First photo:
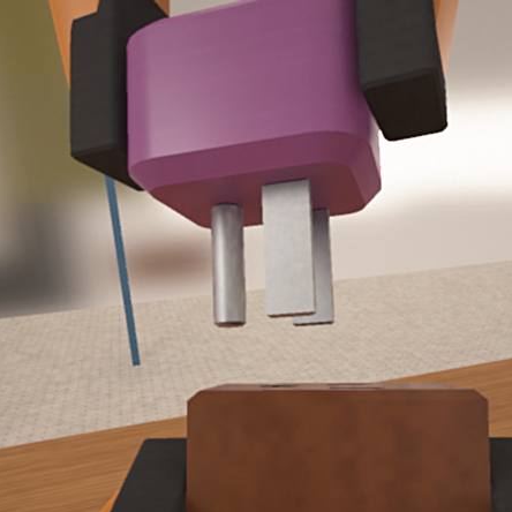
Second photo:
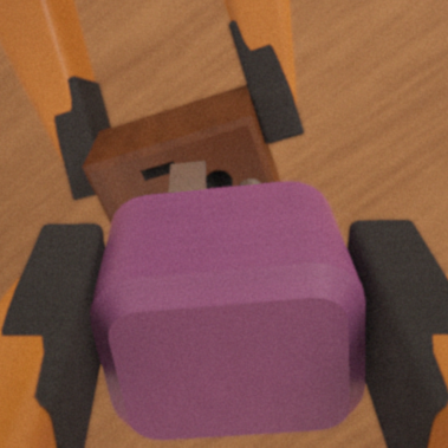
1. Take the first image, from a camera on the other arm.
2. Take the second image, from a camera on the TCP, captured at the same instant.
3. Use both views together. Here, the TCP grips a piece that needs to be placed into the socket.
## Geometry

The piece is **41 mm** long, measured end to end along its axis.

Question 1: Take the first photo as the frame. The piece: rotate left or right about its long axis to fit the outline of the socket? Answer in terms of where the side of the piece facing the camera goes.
Right
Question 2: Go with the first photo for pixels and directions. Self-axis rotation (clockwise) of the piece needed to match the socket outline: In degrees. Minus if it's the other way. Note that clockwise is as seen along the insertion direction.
-12.9
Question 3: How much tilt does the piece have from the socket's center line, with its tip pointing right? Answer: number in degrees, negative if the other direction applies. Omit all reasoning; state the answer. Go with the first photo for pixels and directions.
2.0
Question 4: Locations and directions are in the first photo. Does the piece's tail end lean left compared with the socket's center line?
Yes
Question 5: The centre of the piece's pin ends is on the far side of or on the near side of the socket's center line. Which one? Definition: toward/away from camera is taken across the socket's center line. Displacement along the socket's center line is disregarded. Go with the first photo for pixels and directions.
Near side
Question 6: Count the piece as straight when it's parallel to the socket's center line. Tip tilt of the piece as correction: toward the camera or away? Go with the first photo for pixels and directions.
As correction, the tip should be tilted 1.9° away from the camera.
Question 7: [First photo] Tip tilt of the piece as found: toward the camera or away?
As found, the tip is tilted 1.9° toward the camera.
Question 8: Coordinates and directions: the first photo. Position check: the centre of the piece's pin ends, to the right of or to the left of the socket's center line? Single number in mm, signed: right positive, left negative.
-7.1
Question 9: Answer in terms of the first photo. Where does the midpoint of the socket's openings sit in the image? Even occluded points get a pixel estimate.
[318, 386]
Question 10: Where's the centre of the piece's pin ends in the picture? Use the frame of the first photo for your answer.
[268, 323]
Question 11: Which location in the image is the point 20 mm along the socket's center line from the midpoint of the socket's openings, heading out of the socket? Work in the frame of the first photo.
[317, 251]
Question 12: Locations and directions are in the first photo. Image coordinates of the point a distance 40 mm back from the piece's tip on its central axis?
[258, 58]
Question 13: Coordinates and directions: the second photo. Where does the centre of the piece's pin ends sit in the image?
[219, 191]
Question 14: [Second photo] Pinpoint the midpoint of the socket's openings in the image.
[192, 189]
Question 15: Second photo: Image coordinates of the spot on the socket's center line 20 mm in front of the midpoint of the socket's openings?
[186, 248]
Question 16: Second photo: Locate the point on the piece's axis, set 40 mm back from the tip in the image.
[231, 367]
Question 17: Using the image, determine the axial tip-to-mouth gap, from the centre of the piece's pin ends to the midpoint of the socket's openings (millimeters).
9.1 mm
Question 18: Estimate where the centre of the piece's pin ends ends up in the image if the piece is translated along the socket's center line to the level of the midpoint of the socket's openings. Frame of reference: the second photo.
[219, 168]
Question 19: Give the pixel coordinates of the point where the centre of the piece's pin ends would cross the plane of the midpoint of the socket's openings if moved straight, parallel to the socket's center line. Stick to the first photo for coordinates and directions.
[269, 387]
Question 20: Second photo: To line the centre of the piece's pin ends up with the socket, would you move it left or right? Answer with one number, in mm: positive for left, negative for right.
5.4
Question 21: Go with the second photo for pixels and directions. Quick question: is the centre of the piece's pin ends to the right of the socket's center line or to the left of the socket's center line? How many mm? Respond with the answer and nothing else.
Right, 5.4 mm
